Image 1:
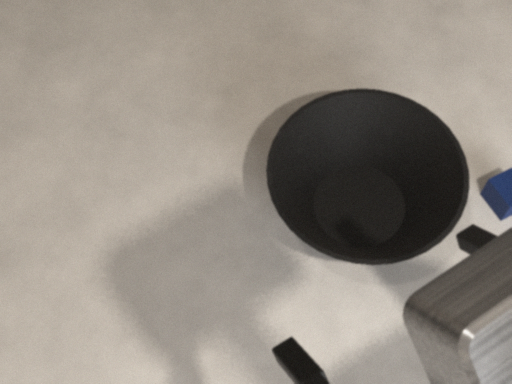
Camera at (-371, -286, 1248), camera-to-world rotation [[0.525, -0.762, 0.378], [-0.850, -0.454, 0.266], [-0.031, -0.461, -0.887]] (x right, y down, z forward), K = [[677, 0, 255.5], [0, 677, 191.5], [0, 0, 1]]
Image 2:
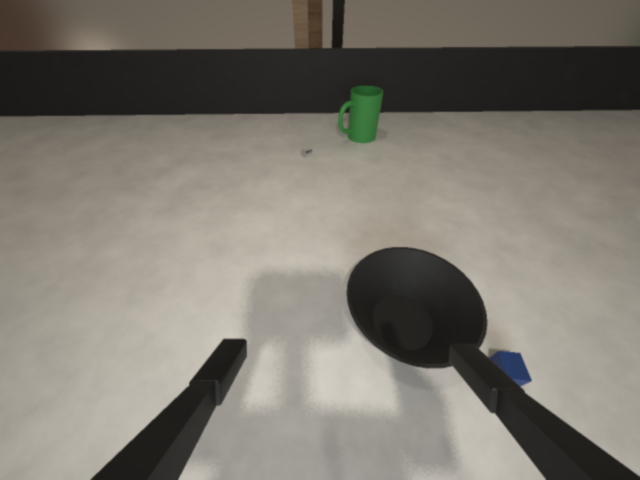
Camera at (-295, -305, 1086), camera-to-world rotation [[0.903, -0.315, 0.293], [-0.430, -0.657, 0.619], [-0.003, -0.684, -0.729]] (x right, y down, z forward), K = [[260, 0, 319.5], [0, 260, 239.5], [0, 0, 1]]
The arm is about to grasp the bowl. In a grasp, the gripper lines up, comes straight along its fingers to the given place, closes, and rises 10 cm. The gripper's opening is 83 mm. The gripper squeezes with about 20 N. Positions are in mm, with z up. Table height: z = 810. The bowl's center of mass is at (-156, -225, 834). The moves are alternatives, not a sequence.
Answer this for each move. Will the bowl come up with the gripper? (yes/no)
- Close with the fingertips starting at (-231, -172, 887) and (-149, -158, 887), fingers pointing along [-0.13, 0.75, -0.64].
no
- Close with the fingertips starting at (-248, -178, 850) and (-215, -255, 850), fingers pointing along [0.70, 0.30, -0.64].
no
